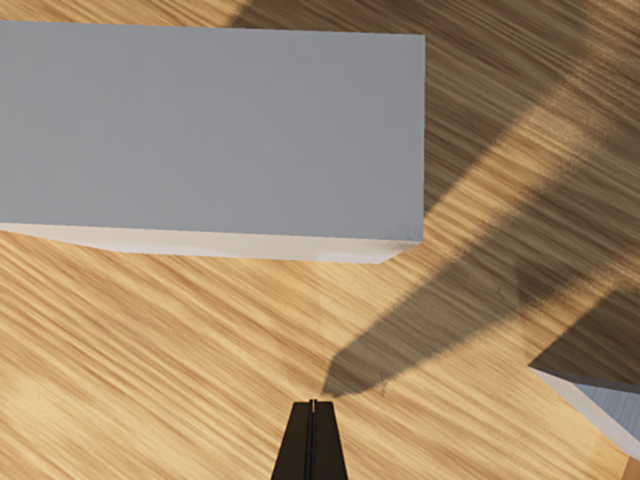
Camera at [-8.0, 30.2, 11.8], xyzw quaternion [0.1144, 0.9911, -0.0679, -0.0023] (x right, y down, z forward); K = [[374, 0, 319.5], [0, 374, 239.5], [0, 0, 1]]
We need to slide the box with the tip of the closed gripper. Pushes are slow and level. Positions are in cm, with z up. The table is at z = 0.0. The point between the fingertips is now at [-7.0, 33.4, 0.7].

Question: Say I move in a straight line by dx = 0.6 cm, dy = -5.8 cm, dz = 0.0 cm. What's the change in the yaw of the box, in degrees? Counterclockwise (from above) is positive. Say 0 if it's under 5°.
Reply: 0

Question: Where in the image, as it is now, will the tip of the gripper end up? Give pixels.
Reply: [249, 219]
